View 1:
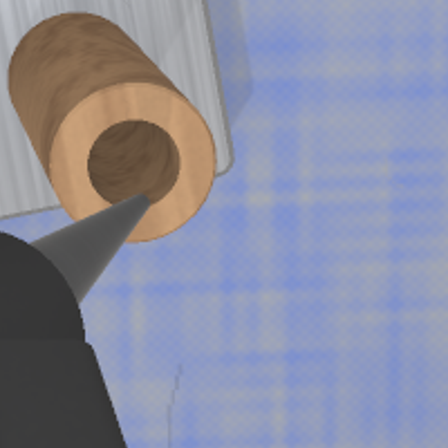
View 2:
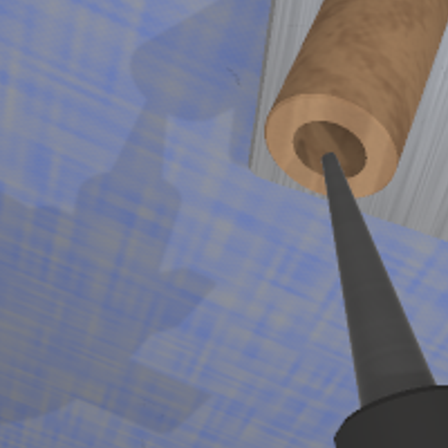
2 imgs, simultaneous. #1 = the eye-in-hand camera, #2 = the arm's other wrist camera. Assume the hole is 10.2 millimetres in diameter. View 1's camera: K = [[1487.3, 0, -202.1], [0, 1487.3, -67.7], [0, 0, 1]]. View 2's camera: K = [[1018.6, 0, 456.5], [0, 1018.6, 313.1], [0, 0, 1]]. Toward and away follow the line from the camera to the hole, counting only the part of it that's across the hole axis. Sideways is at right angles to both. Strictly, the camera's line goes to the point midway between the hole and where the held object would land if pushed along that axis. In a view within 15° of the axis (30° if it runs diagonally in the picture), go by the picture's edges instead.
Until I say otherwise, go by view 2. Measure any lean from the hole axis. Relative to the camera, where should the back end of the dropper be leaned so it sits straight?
Toward the camera
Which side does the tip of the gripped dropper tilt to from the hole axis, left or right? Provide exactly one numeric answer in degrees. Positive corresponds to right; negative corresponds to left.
-31
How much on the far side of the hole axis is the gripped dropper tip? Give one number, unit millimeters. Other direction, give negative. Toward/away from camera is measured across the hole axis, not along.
-3
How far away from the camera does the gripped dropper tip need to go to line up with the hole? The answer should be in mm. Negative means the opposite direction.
3
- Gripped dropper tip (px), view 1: [141, 202]
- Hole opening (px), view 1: [133, 164]
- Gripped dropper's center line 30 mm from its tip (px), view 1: [28, 294]
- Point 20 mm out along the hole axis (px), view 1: [176, 226]
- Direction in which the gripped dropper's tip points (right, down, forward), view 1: [0.54, -0.13, 0.83]
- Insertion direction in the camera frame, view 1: [0.02, -0.15, 0.99]
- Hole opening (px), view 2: [329, 150]
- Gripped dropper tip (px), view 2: [328, 157]
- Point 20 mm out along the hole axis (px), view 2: [284, 260]
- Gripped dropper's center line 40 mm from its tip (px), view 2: [412, 442]
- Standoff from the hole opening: 4 mm
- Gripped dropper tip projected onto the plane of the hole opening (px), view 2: [337, 136]
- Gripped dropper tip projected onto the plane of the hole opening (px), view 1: [133, 190]
